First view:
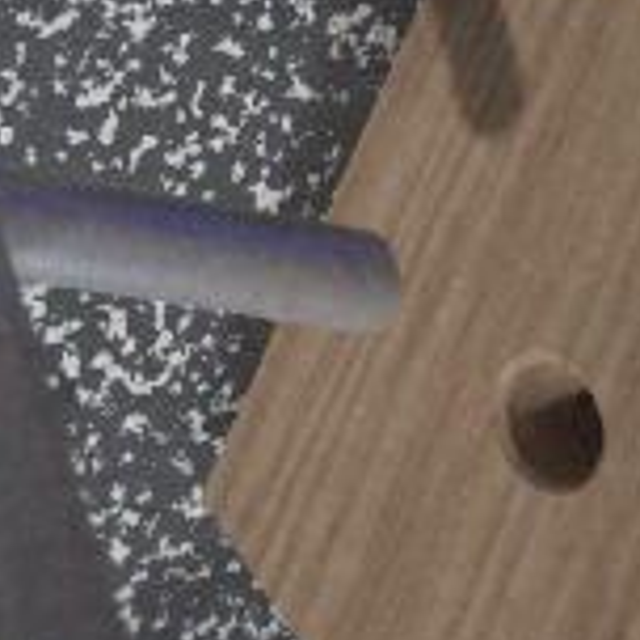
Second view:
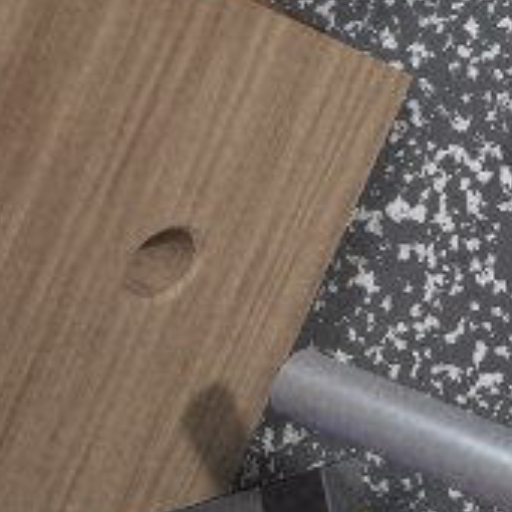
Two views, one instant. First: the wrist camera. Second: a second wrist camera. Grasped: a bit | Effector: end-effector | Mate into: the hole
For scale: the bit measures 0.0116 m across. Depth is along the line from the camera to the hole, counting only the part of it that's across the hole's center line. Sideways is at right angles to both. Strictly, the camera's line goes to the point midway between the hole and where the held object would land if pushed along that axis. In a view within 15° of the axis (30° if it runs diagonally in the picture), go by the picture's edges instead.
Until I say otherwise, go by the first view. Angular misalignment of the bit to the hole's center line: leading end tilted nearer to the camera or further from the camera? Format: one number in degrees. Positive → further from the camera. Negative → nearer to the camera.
-4

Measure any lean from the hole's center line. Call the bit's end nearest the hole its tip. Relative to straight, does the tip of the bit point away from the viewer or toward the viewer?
toward

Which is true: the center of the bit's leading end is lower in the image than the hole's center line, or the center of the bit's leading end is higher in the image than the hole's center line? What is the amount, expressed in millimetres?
9.4 mm higher

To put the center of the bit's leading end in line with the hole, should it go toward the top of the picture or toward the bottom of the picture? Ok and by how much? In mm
9.4 mm down

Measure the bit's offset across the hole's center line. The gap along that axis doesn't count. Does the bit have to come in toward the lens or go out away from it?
in

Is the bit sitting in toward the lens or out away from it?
out

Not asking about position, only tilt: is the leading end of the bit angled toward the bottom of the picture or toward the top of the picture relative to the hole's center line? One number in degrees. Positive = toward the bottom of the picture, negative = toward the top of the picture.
-7

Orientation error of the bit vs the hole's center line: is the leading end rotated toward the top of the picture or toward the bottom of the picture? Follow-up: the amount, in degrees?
7° up
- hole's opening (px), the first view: (546, 420)
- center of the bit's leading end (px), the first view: (373, 281)
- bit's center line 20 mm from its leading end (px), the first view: (237, 258)
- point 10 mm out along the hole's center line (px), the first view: (490, 403)
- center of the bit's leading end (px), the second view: (290, 378)
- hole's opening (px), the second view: (166, 265)
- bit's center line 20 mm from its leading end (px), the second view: (387, 419)
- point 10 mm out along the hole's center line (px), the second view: (206, 289)
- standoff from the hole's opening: 29.1 mm
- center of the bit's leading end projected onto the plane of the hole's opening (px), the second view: (172, 305)
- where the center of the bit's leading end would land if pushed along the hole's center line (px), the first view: (538, 335)

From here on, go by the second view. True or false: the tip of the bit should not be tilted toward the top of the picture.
False
